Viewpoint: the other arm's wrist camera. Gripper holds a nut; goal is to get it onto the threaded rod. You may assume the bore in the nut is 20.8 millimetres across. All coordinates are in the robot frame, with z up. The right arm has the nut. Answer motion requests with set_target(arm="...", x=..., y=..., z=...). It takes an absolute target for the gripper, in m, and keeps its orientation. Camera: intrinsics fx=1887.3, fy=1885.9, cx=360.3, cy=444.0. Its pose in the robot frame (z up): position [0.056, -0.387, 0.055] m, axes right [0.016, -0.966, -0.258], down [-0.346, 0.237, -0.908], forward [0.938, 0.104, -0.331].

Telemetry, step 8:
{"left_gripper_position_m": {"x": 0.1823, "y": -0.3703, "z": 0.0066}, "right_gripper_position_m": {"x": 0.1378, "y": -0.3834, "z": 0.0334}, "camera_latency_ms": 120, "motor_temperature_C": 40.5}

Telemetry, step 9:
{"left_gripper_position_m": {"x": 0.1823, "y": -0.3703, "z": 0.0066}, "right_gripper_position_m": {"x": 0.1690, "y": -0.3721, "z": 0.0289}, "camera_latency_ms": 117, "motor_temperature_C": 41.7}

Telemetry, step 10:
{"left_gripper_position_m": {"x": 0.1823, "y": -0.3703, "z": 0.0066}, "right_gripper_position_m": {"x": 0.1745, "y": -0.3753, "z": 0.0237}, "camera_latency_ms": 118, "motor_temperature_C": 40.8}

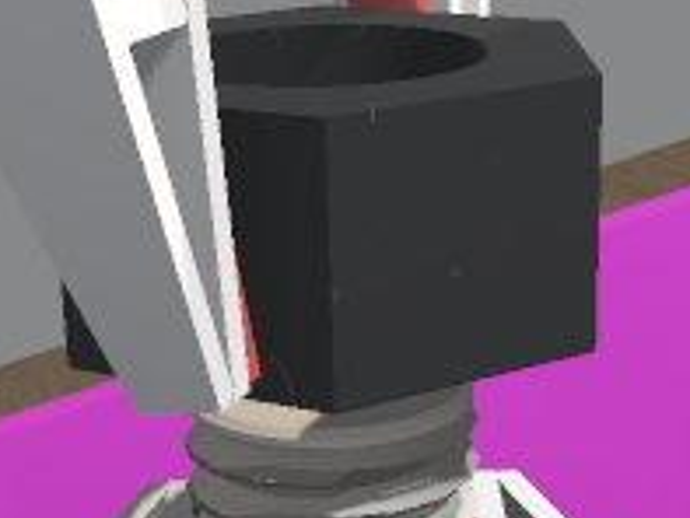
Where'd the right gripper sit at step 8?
{"x": 0.1378, "y": -0.3834, "z": 0.0334}
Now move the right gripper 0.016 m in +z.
set_target(arm="right", x=0.1745, y=-0.3753, z=0.0397)
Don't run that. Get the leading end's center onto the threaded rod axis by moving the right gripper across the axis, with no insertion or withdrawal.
set_target(arm="right", x=0.1746, y=-0.3750, z=0.0238)
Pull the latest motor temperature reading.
40.8 C
